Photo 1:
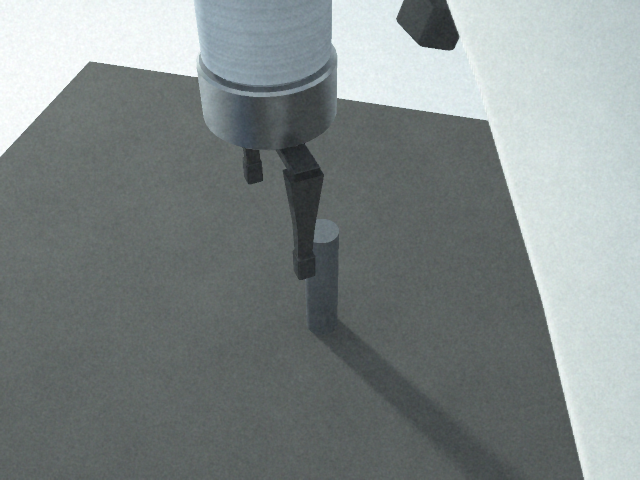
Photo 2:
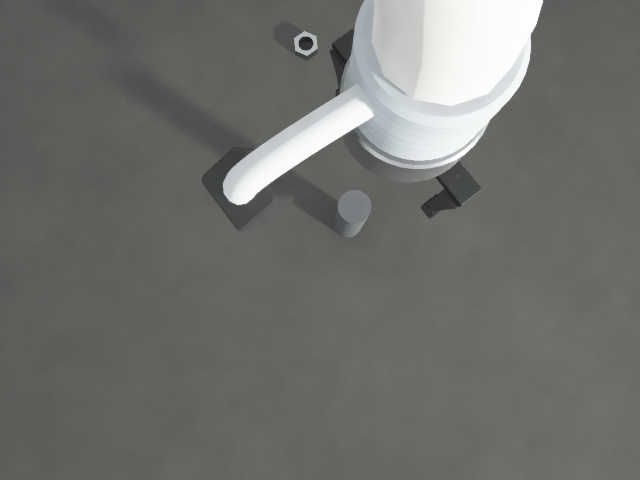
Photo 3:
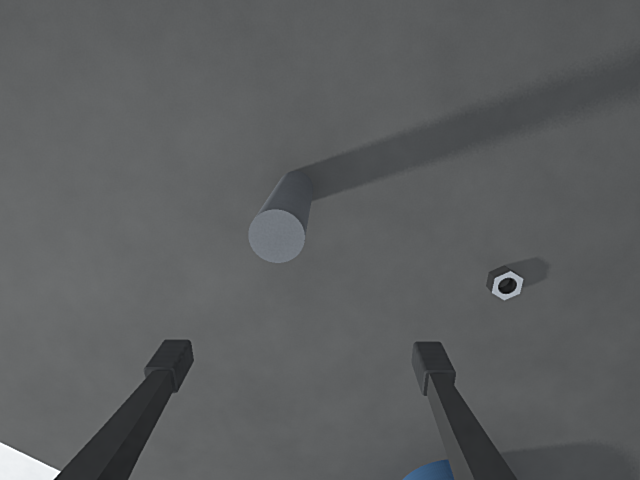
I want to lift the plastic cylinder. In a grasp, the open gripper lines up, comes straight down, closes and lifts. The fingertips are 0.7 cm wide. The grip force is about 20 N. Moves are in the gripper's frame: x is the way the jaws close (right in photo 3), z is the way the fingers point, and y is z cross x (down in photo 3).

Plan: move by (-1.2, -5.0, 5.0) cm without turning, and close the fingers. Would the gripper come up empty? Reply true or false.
true

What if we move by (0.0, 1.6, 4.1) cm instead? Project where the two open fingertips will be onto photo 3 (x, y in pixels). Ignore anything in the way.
(226, 324) and (390, 325)

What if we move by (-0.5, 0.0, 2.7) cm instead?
(204, 311) and (387, 312)

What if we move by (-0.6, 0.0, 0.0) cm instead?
(177, 350) and (396, 352)

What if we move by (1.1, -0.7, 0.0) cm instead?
(221, 334) and (445, 335)
